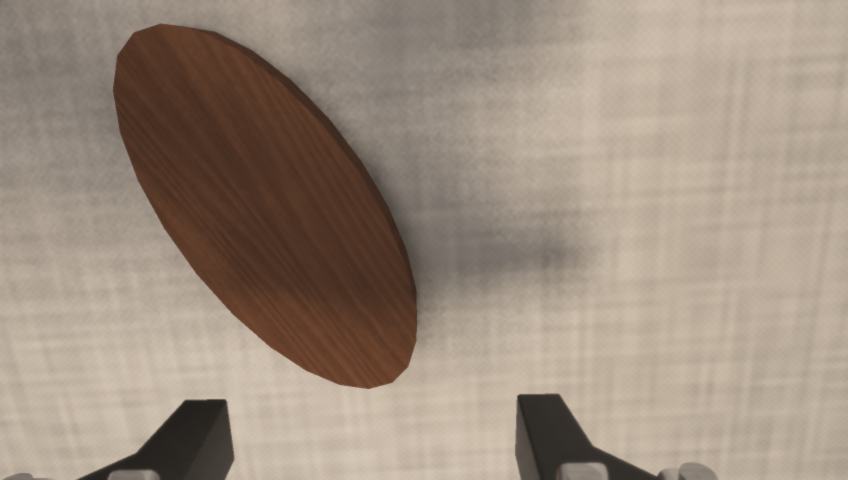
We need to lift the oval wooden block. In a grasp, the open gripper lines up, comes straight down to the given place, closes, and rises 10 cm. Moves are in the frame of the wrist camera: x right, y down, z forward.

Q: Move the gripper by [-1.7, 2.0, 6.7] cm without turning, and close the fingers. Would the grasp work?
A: No.

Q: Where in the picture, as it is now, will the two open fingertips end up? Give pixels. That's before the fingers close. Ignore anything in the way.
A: [247, 423] and [421, 420]

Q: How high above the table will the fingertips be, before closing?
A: 2.2 cm
